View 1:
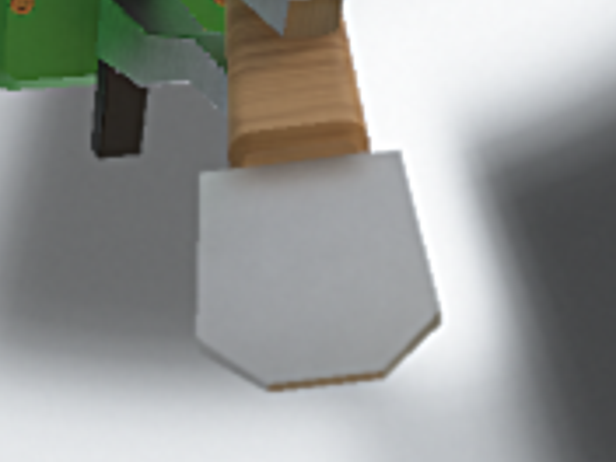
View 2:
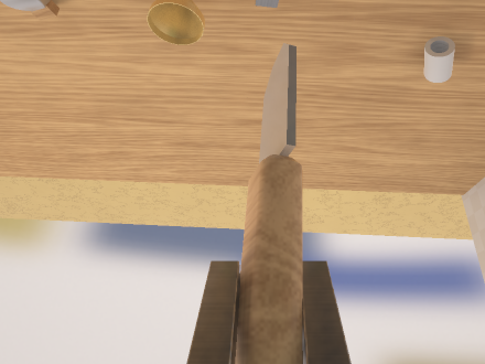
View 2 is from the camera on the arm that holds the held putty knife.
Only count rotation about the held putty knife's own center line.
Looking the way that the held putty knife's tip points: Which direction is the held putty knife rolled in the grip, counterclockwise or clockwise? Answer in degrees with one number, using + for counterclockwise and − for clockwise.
-16
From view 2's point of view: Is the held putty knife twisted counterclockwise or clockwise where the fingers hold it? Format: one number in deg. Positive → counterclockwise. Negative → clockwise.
-16
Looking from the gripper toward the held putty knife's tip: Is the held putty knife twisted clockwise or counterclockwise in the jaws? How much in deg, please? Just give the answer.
16 degrees clockwise
